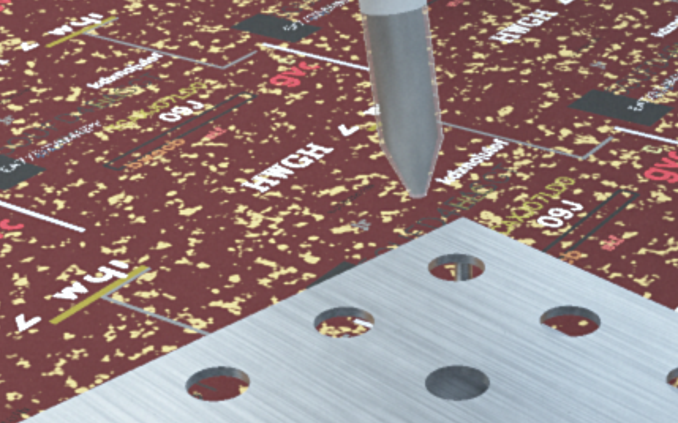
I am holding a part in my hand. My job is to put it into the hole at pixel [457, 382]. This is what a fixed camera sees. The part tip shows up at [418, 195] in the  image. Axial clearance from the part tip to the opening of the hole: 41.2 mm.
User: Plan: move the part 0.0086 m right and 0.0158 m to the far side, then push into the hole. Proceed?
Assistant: Not yet. That move goes the wrong way. Swing the part's top 6 degrees right and 6 degrees to the near side, pivoting on its lower end. Move the part 0.0086 m right and 0.0158 m to the near side. Then guide it straight in.
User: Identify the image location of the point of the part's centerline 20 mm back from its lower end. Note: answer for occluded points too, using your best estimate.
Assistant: [407, 112]
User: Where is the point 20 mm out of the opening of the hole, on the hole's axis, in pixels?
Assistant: [457, 309]
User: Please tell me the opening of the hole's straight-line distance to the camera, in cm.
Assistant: 38.3 cm
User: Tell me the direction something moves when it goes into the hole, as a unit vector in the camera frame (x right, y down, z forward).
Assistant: [0.02, 0.86, 0.52]
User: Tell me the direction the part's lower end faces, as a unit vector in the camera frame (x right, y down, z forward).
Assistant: [0.12, 0.90, 0.42]
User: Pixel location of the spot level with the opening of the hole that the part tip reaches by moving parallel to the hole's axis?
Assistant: [421, 347]
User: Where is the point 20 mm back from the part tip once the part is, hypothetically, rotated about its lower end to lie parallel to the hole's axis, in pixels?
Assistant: [417, 114]
